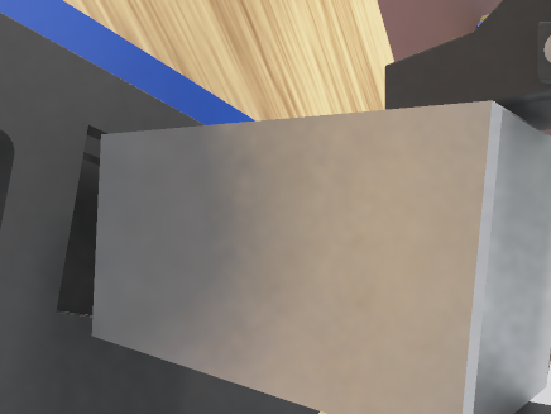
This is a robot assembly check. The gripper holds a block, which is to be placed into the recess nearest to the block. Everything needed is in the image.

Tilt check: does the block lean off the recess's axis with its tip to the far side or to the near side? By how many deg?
Far side, 1.4°
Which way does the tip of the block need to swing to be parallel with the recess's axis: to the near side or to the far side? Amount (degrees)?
Near side, 1.4°
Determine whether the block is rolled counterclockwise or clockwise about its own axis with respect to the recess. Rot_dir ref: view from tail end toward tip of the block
Counterclockwise
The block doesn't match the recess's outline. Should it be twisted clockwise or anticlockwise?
clockwise
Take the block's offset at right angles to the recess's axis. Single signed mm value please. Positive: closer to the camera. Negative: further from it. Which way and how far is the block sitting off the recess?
3
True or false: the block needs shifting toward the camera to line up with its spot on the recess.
False
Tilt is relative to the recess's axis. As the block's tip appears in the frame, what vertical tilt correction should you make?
Tip tilted down
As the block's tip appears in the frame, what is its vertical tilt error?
Tip tilted up
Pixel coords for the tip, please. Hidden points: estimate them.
(165, 236)
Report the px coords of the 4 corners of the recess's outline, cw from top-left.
(88, 124), (207, 178), (186, 329), (55, 313)
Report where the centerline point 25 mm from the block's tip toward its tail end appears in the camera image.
(249, 245)
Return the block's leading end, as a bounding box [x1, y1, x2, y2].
[92, 139, 225, 330]
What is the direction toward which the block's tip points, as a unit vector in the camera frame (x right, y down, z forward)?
[-0.71, -0.09, 0.69]
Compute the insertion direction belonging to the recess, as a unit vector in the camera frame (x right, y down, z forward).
[-0.73, -0.02, 0.68]
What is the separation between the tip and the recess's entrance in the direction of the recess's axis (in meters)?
0.011 m
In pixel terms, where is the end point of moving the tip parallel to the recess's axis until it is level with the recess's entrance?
(133, 236)
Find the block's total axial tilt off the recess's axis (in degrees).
4.1°
